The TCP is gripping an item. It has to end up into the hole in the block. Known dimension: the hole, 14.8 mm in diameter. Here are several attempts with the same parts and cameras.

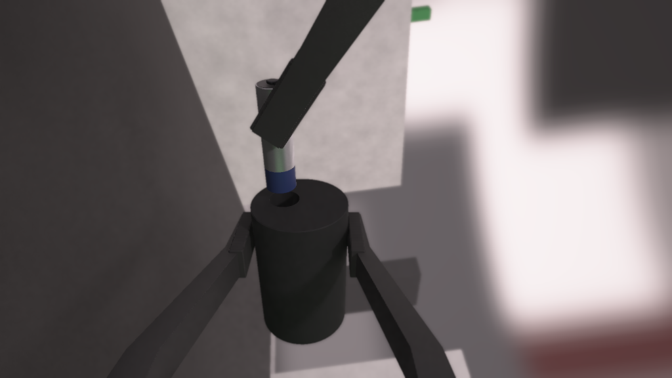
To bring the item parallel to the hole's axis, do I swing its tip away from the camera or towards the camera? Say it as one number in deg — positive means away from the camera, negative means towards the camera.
-1

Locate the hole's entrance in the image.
(284, 198)

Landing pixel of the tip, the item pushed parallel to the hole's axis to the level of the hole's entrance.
(282, 197)

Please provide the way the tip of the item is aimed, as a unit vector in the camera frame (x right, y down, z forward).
[0.00, 0.85, 0.53]

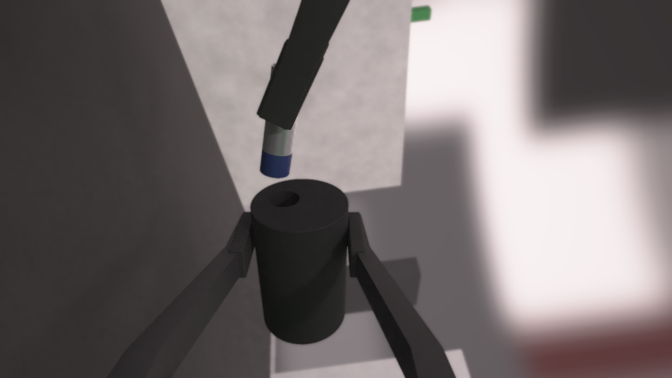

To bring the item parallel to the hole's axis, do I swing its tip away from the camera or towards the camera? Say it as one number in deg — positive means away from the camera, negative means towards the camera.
2

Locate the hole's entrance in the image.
(284, 198)

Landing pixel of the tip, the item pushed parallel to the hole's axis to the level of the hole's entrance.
(276, 193)

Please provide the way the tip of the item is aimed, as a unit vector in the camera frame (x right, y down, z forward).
[-0.19, 0.88, 0.44]
